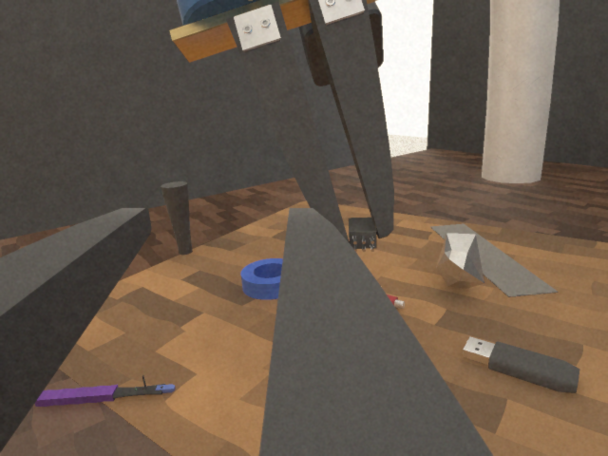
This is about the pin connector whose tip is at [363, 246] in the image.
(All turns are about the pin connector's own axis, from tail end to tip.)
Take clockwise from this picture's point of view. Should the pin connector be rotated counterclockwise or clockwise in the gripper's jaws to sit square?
Counterclockwise
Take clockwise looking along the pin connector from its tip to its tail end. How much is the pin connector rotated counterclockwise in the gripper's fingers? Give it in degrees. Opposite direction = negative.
-13
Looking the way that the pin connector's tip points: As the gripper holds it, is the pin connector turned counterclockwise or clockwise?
Counterclockwise
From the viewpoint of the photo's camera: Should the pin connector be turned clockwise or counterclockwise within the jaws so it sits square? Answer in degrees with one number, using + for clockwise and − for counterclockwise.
-13
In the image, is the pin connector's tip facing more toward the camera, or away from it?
Toward
